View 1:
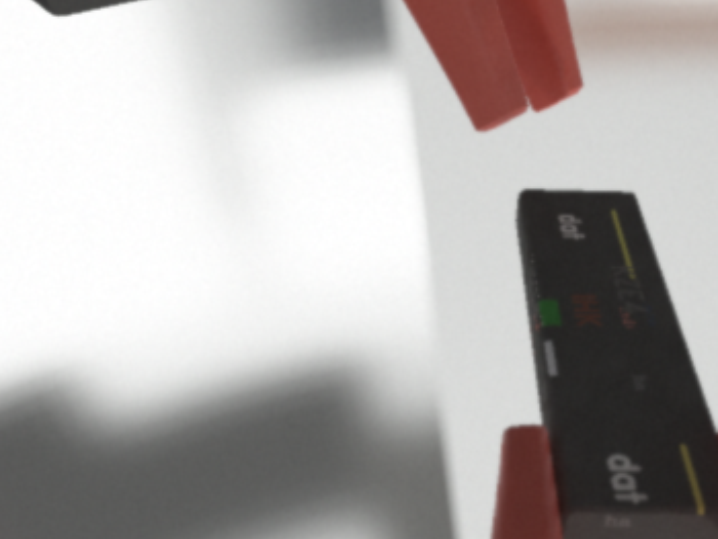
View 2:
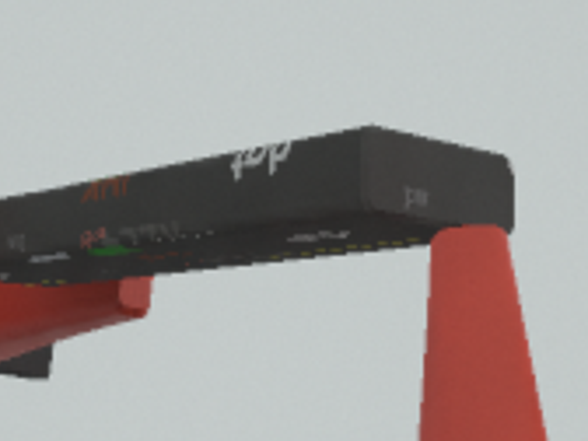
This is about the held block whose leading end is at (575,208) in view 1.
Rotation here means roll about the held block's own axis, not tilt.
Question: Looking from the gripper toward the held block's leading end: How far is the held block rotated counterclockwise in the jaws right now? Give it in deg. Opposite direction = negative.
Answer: -7
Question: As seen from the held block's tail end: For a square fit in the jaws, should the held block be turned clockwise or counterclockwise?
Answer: counterclockwise
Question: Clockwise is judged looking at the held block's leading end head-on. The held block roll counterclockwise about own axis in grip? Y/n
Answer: yes
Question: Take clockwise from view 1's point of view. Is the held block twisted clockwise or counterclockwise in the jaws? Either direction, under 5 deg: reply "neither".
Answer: clockwise
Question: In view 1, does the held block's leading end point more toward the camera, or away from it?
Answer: away
